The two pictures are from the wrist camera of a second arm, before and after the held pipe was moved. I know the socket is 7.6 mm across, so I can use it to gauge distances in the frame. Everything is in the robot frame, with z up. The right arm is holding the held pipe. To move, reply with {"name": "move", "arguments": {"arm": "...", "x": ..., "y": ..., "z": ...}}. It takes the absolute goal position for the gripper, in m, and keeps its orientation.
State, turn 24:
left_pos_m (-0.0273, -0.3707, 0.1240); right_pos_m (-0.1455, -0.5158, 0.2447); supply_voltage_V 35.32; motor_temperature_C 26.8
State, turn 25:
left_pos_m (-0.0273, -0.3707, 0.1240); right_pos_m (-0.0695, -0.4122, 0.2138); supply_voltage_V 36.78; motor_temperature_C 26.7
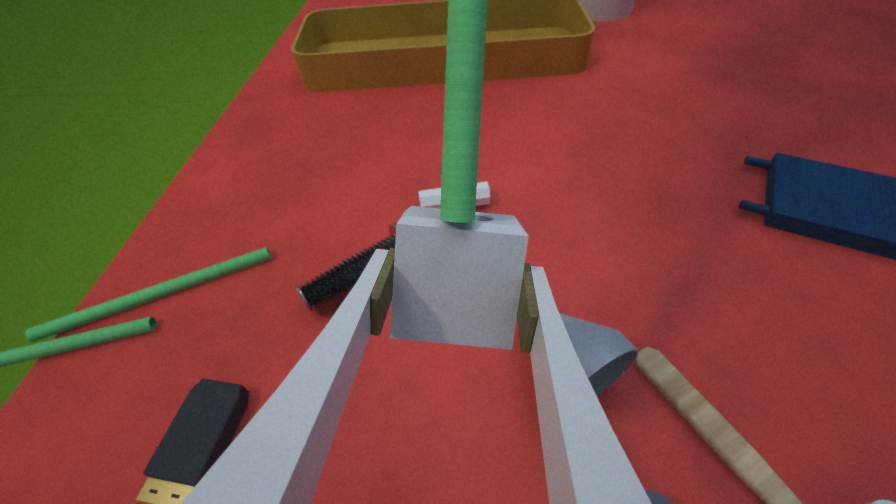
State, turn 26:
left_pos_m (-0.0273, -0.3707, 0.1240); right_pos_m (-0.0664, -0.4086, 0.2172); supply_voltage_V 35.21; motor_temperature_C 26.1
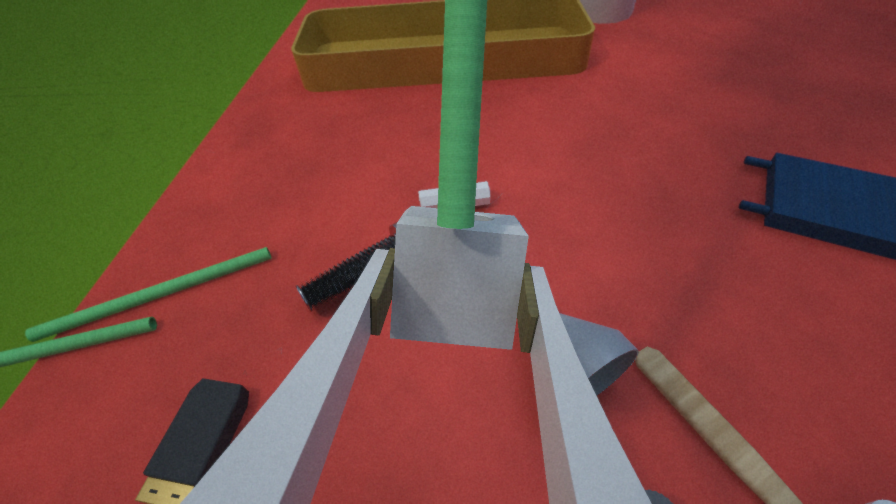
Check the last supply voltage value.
35.21 V

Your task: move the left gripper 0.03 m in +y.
{"name": "move", "arguments": {"arm": "left", "x": -0.0273, "y": -0.3407, "z": 0.1240}}
